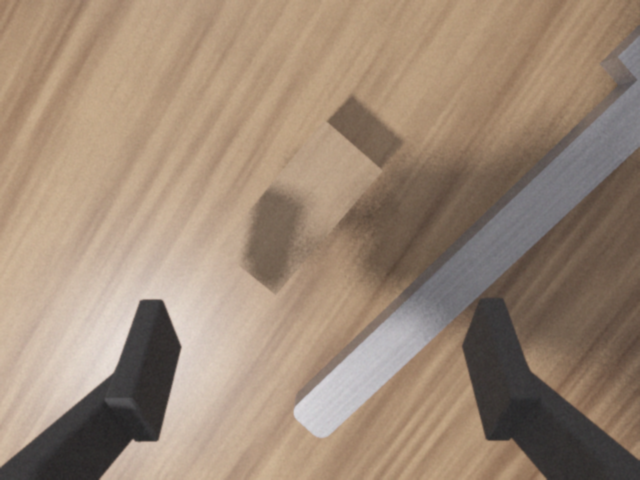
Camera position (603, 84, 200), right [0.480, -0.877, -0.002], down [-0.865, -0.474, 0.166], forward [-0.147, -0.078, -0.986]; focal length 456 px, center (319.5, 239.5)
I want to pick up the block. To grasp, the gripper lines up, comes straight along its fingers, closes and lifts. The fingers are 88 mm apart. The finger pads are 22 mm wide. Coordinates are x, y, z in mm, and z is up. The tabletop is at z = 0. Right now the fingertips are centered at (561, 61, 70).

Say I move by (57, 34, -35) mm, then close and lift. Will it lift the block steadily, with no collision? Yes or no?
No

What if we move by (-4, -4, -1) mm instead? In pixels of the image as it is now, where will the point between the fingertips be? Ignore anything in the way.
(326, 340)

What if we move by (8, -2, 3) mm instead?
(341, 308)
